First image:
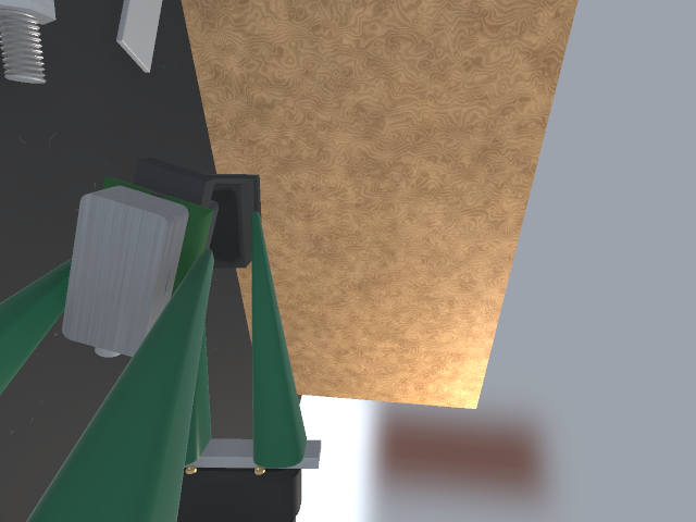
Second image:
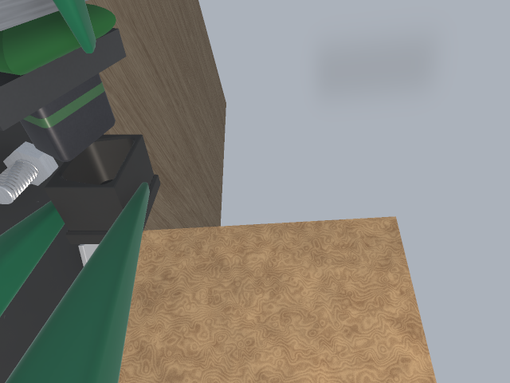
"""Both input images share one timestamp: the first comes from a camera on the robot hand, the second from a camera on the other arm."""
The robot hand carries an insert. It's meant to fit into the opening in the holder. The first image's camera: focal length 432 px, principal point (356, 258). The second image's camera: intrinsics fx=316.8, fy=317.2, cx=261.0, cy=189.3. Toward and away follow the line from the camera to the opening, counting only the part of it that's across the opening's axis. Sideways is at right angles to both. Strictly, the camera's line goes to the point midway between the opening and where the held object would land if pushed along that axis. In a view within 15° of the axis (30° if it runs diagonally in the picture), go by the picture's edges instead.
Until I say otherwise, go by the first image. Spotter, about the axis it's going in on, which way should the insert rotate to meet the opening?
Counterclockwise

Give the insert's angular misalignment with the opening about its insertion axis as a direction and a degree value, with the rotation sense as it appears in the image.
clockwise 18 deg

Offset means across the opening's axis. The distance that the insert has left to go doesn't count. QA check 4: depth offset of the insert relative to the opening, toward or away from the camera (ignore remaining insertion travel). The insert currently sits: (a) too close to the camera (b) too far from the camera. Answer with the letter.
b

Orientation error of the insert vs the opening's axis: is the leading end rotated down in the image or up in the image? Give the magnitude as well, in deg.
Up, 2°
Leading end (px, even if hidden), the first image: (190, 229)
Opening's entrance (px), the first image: (212, 226)
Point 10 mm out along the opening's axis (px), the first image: (204, 231)
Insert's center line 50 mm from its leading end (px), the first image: (132, 267)
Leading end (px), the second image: (75, 137)
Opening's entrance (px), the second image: (98, 157)
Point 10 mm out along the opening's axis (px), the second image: (89, 137)
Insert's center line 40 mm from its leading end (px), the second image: (25, 31)
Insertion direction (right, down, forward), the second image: [0.00, 0.75, 0.66]
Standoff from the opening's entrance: 9 mm
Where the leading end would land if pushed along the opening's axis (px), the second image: (84, 156)
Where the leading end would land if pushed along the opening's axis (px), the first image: (198, 224)

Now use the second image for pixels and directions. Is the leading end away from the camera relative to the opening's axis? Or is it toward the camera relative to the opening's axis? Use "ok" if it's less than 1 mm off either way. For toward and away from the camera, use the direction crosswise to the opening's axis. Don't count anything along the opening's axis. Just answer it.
Away

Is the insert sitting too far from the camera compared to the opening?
Yes

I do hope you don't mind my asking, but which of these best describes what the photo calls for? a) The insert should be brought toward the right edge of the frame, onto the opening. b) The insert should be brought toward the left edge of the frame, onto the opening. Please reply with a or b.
a

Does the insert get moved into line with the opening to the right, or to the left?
right
